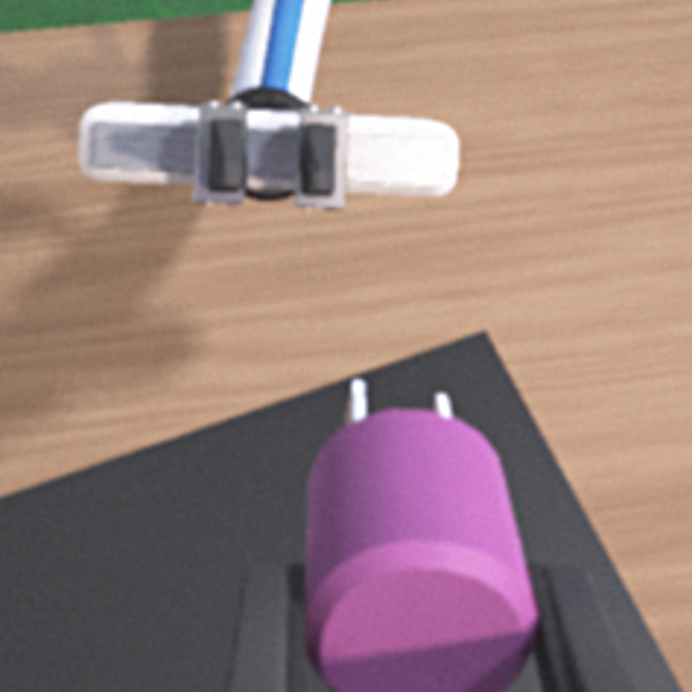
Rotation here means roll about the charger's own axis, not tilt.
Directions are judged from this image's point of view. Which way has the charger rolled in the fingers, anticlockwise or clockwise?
Clockwise
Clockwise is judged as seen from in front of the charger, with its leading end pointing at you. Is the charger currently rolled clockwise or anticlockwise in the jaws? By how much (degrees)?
10.4° anticlockwise
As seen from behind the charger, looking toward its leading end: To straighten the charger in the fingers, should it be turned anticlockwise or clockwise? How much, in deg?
10.4° anticlockwise
